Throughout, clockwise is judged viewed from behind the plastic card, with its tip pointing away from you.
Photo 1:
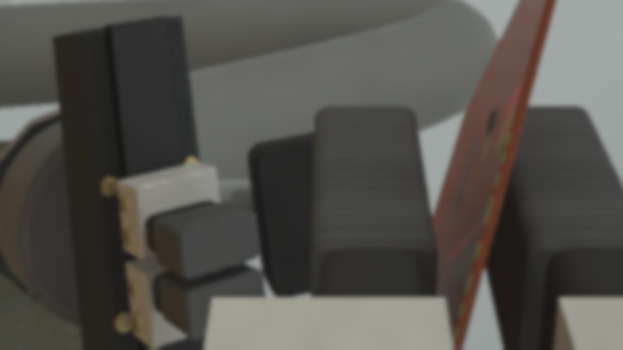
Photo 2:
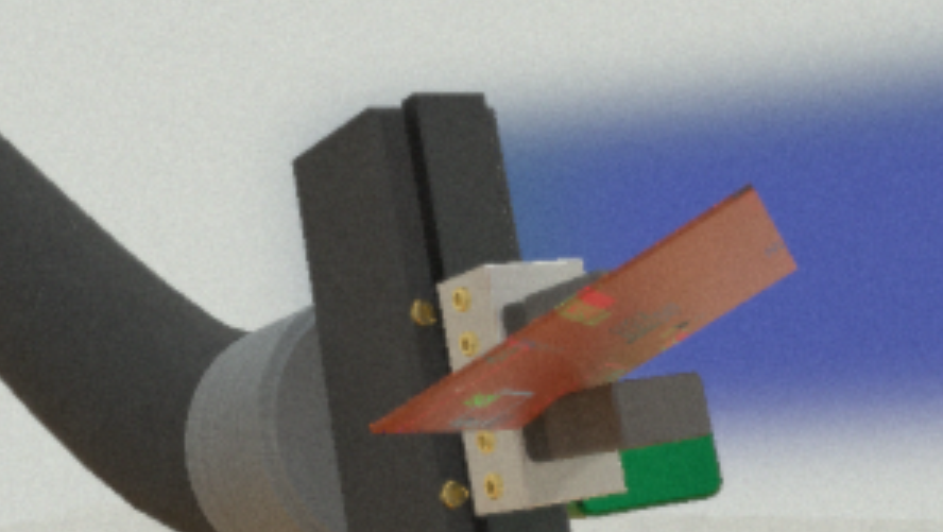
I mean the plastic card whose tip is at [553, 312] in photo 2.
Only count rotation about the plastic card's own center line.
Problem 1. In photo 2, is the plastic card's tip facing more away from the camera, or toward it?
Toward
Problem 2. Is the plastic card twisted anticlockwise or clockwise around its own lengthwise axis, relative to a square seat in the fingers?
Clockwise
